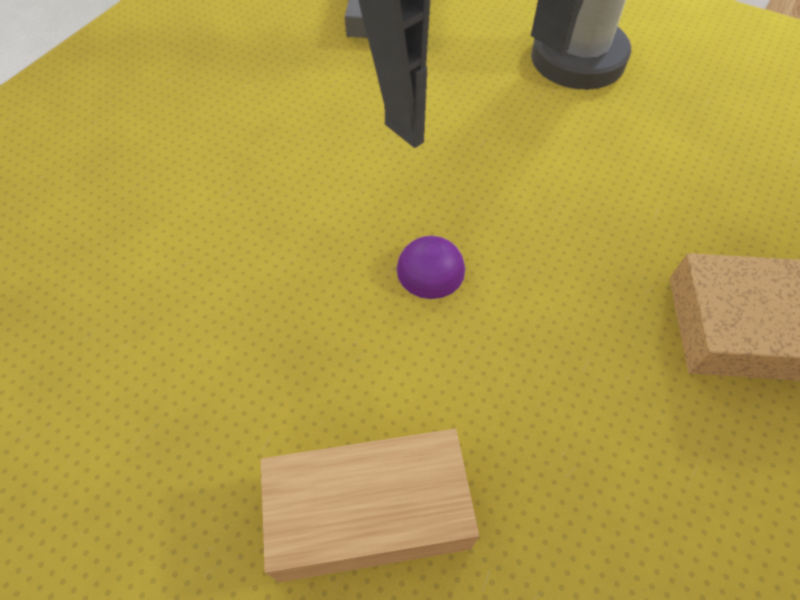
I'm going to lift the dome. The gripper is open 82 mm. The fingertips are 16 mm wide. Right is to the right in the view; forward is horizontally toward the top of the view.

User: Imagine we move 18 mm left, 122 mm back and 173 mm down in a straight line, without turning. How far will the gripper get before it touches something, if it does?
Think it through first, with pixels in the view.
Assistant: Path of the gripper's tip: (481, 85) to (429, 481)
Height above the table: 197 mm to 24 mm
After 191 mm, a finger hits the block at (365, 490).
Answer: About 191 mm
